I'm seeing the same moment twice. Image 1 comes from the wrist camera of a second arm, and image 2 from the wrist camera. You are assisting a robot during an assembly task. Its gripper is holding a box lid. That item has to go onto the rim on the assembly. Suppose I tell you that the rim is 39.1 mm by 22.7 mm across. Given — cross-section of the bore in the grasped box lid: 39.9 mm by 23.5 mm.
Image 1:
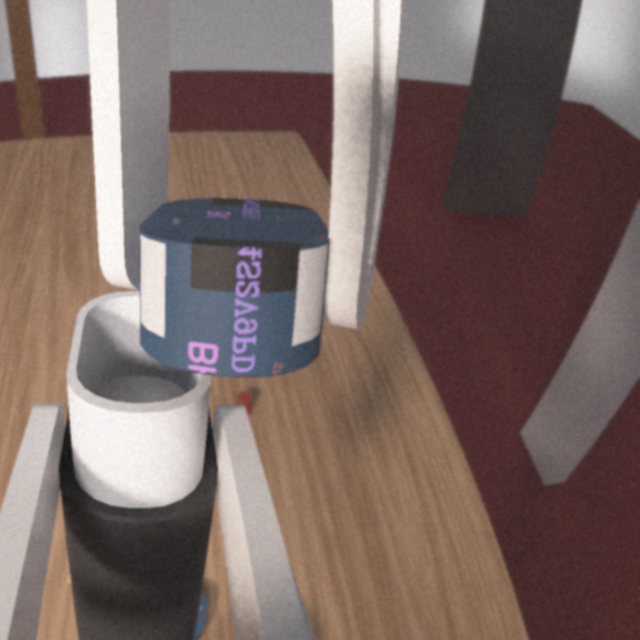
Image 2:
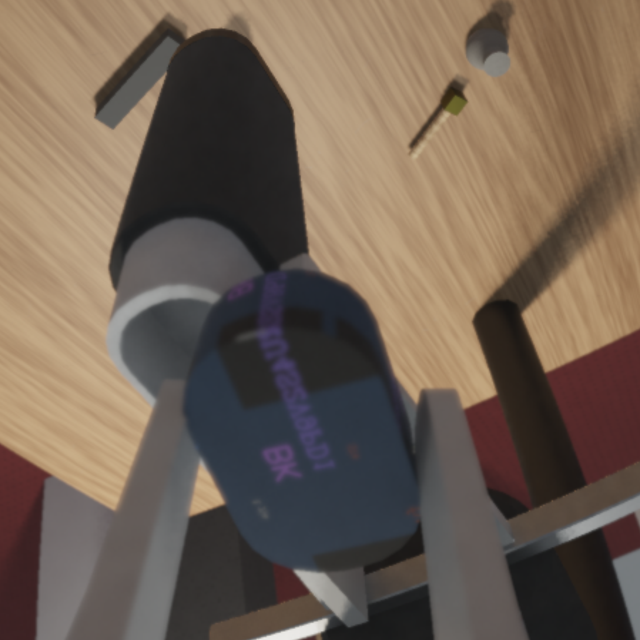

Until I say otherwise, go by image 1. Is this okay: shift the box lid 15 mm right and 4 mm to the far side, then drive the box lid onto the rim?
No. That move goes the wrong way. Swing the box lid's rear end 9 degrees to the near side, pivoting on its leading end. Turn it 11 degrees counterclockwise, as seen from its rear end. Shift the box lid 15 mm left and 4 mm to the far side. Then push it straight on.
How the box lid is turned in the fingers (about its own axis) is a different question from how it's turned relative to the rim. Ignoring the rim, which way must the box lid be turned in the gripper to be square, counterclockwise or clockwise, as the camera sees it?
It must be turned clockwise in the gripper.
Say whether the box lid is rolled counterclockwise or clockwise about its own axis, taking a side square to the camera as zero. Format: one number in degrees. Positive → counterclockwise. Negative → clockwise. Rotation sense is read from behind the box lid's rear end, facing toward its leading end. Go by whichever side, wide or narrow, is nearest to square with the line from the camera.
-1
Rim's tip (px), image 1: (139, 341)
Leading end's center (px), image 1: (232, 320)
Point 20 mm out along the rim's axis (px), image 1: (139, 230)
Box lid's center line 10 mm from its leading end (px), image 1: (235, 258)
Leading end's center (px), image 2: (310, 395)
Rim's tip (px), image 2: (211, 382)
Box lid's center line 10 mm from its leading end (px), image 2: (308, 436)
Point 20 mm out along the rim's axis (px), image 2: (205, 476)
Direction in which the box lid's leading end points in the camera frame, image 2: [0.06, -0.43, 0.90]
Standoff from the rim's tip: 7 mm
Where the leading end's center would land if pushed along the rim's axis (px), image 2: (307, 365)
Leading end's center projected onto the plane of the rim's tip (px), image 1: (229, 357)
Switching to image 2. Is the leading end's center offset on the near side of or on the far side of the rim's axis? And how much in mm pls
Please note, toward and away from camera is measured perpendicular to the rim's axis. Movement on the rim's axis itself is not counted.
Near side, 3 mm
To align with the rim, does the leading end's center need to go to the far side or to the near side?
Far side
